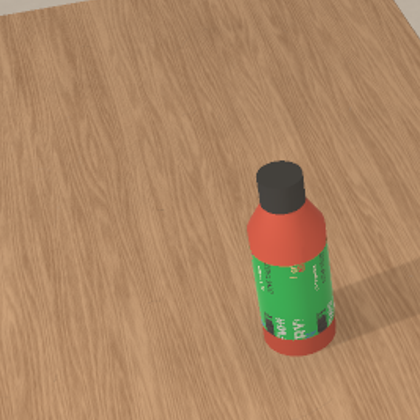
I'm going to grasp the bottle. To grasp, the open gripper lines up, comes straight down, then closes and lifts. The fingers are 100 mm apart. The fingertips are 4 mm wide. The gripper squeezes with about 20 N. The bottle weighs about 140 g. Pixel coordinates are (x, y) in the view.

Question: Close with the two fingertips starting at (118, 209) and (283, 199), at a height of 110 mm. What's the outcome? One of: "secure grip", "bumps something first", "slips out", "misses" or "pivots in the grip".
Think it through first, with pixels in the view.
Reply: Way in: a finger hits the bottle at (281, 174).
Answer: bumps something first
